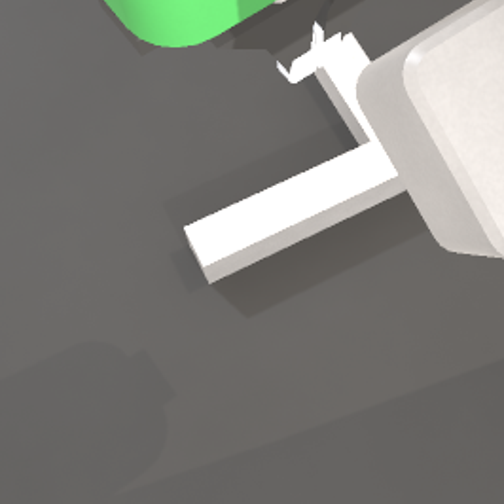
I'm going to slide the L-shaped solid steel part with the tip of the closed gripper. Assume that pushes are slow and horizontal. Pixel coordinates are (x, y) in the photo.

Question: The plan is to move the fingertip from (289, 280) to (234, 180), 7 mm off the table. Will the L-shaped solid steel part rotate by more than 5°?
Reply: Yes.
